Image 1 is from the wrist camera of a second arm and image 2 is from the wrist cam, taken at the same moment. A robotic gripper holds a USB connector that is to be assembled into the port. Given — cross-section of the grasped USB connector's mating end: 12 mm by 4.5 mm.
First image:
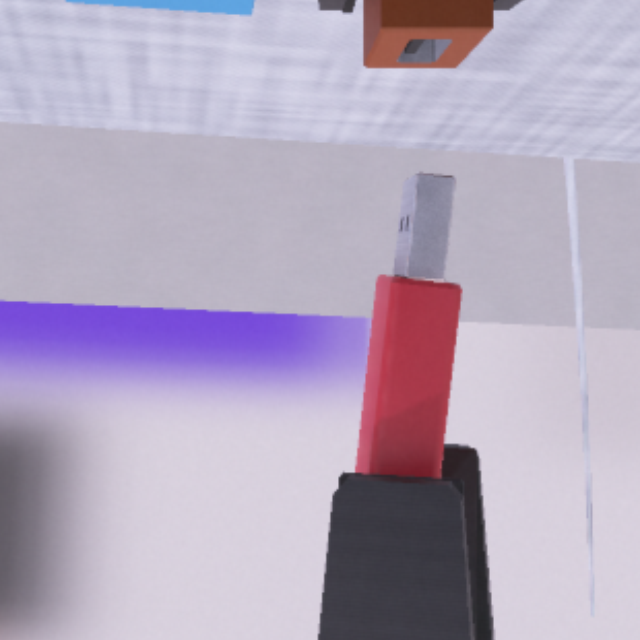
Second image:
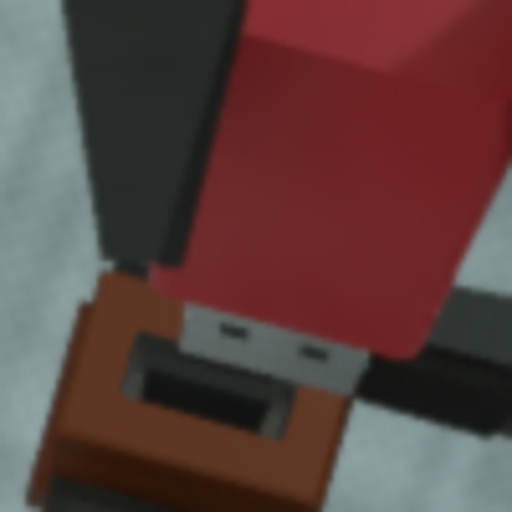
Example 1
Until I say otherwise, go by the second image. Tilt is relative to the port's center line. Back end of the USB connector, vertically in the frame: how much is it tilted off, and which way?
6°, up
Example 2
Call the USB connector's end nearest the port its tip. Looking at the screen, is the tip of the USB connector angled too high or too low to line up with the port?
Too low
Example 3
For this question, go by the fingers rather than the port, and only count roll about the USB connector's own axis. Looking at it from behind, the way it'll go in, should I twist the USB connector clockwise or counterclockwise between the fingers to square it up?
counterclockwise
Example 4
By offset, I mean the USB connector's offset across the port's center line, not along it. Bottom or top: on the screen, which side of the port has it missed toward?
bottom
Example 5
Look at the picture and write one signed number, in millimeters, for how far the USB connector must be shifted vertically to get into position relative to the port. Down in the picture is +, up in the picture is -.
-1.1 mm
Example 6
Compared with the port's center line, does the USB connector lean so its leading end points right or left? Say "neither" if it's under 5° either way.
neither
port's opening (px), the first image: (423, 51)
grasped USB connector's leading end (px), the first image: (428, 178)
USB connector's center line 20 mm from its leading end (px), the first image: (409, 345)
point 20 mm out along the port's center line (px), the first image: (422, 217)
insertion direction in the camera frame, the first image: [0.00, -1.00, -0.04]
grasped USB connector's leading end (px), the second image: (272, 343)
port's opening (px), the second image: (209, 385)
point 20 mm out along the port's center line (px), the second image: (236, 307)
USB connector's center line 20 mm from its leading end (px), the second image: (314, 215)
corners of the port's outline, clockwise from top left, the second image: (136, 329), (301, 375), (283, 442), (117, 395)
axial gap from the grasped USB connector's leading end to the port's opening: 15.5 mm
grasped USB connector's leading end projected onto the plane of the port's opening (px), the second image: (248, 400)
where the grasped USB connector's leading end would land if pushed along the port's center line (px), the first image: (429, 45)
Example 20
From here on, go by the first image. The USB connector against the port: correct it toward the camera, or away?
away
